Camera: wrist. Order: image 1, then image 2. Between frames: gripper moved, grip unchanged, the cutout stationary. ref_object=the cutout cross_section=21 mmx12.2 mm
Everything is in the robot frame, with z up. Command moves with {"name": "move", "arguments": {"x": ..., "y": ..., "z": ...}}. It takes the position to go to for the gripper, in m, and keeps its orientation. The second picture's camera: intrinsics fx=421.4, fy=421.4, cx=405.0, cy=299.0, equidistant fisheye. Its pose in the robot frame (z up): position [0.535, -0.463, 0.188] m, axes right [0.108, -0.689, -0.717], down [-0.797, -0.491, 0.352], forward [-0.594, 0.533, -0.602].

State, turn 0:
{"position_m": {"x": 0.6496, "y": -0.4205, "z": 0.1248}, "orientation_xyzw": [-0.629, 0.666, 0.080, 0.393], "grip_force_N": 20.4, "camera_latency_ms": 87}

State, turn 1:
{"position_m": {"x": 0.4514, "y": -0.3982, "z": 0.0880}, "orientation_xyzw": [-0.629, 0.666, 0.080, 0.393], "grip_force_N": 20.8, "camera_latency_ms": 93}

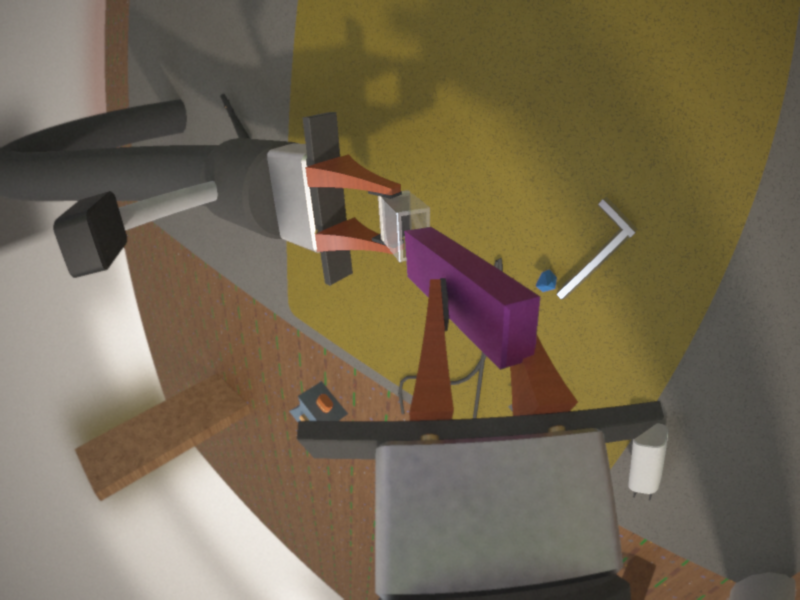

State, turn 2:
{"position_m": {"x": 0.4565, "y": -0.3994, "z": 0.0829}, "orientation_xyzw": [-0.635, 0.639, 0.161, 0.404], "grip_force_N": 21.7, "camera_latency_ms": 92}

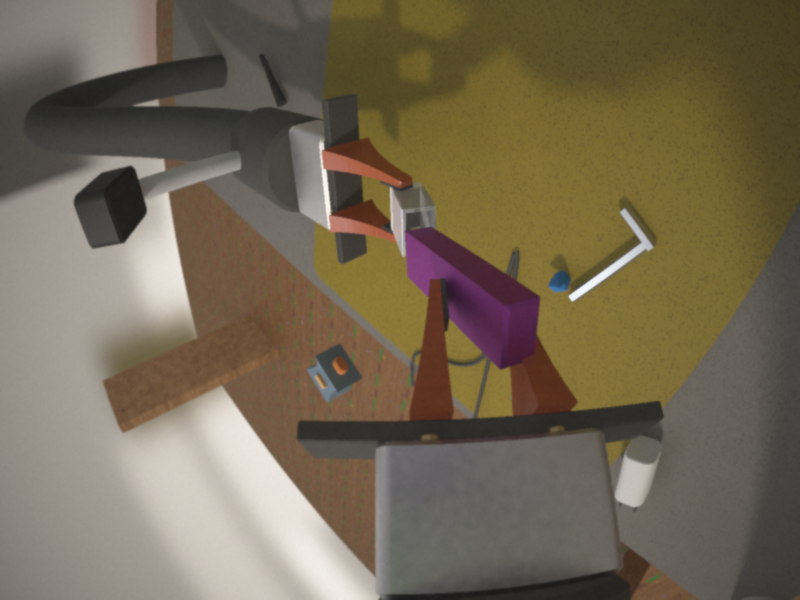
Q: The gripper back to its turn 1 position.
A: {"name": "move", "arguments": {"x": 0.4514, "y": -0.3982, "z": 0.0880}}
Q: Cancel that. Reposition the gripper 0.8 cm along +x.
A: {"name": "move", "arguments": {"x": 0.4645, "y": -0.3994, "z": 0.0829}}
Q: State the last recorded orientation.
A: [-0.635, 0.639, 0.161, 0.404]
